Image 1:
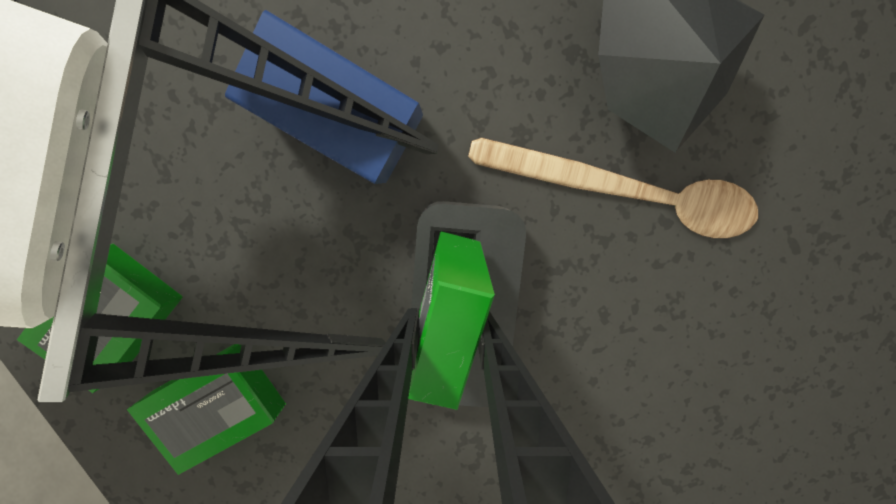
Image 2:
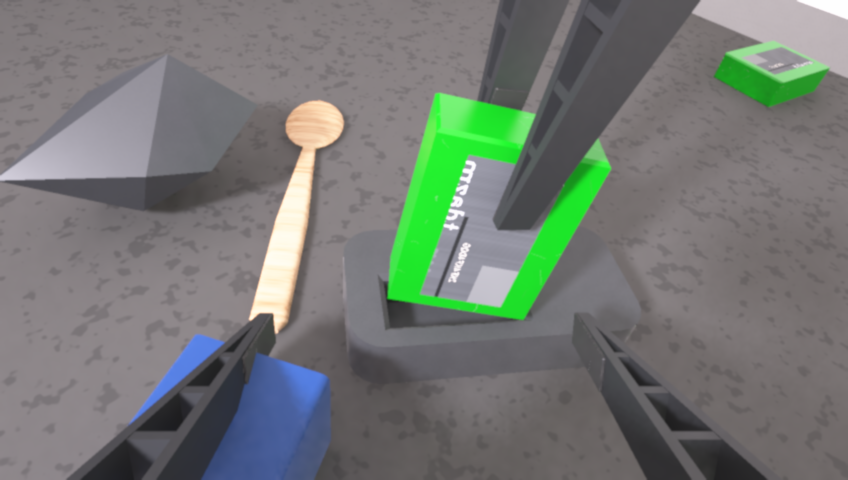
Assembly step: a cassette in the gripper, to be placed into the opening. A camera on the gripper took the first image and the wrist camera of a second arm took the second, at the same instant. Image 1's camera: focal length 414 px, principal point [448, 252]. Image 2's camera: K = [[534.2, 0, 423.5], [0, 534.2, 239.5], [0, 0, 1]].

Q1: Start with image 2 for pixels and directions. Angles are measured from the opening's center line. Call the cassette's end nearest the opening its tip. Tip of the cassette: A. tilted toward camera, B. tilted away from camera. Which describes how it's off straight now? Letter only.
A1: A
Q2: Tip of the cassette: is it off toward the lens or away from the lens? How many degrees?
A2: Toward the lens, 3°
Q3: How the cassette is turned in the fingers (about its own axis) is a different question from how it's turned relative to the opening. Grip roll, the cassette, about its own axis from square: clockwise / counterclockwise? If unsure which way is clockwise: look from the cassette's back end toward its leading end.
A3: Clockwise
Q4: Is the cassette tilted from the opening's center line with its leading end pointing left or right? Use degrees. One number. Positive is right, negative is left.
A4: -6
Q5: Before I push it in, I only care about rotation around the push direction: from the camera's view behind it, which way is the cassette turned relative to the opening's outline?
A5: Clockwise
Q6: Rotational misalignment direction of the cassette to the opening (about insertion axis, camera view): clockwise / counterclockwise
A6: clockwise
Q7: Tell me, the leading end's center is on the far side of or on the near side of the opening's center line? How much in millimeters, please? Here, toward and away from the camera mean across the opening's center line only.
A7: Near side, 1.9 mm
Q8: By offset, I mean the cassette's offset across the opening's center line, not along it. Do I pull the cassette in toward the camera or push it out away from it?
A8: Push it out away from the camera, 1.9 mm.
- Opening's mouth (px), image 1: [451, 279]
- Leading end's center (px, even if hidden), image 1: [447, 280]
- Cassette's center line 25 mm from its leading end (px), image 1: [447, 303]
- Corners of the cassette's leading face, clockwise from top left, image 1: [442, 233], [477, 242], [453, 323], [420, 315]
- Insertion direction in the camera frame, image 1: [-0.01, -0.18, 0.98]
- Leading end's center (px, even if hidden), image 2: [454, 289]
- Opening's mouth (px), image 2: [454, 296]
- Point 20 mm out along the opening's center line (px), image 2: [464, 253]
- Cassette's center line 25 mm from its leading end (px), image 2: [478, 231]
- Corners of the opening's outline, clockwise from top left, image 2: [383, 277], [510, 271], [527, 316], [390, 324]
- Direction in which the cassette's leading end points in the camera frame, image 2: [-0.23, 0.71, 0.66]
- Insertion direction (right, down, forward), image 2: [-0.12, 0.71, 0.69]
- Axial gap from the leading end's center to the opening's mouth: 5.6 mm
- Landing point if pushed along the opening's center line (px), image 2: [452, 300]
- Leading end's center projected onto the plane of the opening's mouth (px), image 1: [447, 277]
